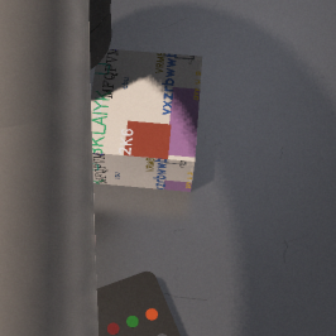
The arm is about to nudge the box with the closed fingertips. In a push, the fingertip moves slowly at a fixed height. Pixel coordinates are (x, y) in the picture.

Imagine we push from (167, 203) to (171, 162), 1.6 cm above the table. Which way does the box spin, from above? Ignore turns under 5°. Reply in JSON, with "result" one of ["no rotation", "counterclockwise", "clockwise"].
{"result": "counterclockwise"}
